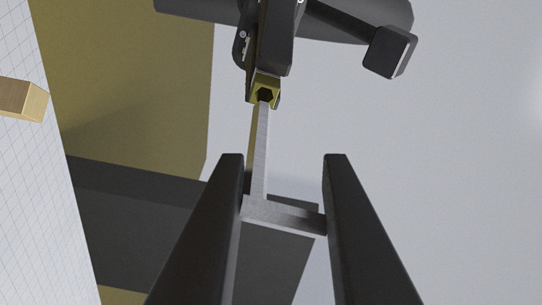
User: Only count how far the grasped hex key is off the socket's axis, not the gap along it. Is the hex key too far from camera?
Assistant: Yes
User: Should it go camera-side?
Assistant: Yes.
